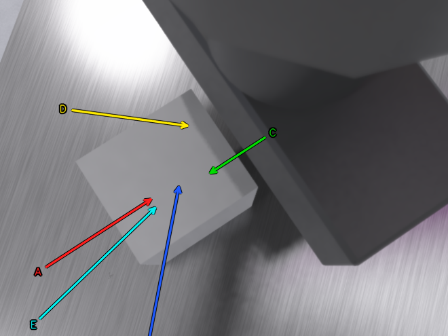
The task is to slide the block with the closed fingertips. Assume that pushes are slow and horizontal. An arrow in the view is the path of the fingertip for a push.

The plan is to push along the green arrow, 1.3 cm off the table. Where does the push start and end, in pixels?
From (264, 137) to (210, 172)

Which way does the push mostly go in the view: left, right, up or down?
left

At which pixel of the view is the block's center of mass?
(175, 186)

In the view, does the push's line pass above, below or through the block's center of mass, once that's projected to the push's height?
Through it

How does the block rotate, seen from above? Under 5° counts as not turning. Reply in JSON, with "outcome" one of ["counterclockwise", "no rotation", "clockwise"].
{"outcome": "no rotation"}
